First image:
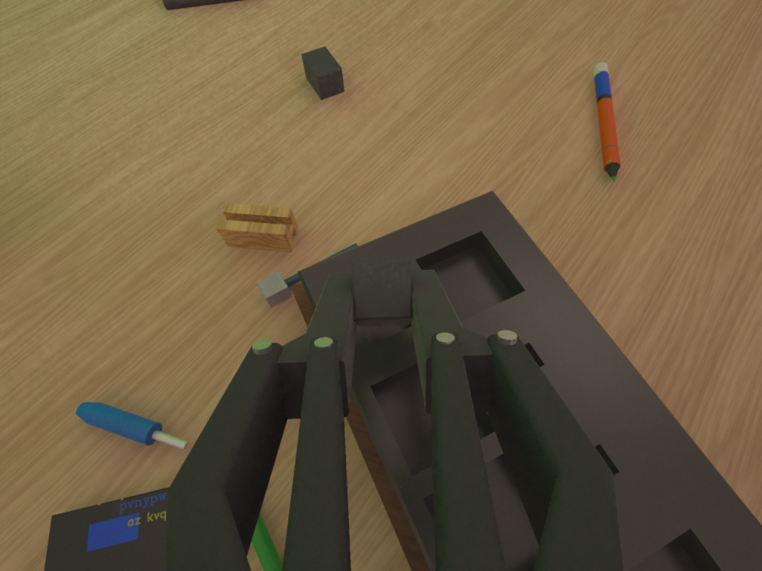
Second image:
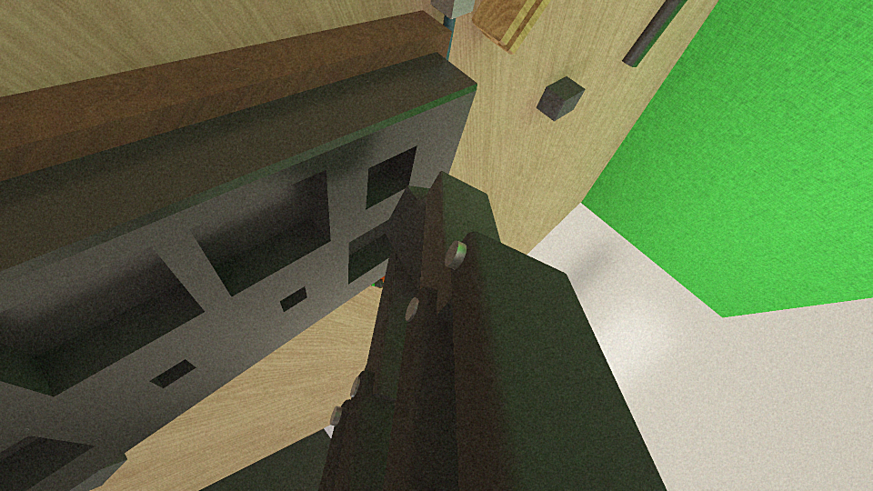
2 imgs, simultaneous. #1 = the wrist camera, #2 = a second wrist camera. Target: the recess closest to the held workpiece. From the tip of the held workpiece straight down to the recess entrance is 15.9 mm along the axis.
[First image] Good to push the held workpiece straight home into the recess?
Not yet. Tilt the held workpiece's back end 18° away from the camera, pivoting on its tip. Roll it 24° counterclockwise, as seen from its back end. Shift the held workpiece 1.5 mm away from the camera. Then guide it straight in.
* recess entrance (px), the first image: (382, 314)
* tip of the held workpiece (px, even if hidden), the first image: (383, 302)
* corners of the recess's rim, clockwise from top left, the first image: (350, 304), (393, 285), (415, 324), (370, 345)
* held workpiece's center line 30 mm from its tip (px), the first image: (382, 290)
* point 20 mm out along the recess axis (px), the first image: (381, 294)
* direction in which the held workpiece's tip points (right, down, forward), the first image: [0.02, 0.17, 0.99]
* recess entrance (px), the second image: (390, 178)
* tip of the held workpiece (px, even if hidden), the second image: (416, 208)
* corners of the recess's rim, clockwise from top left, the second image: (368, 168), (417, 145), (408, 186), (365, 209)
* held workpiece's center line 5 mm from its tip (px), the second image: (423, 218)
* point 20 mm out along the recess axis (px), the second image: (427, 214)
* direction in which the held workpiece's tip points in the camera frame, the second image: [-0.48, -0.71, 0.52]
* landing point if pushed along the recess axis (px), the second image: (387, 180)
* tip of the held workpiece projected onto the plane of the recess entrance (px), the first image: (384, 317)
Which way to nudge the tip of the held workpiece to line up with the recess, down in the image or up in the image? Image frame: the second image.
up
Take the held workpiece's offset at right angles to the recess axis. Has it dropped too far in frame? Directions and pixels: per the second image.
Yes
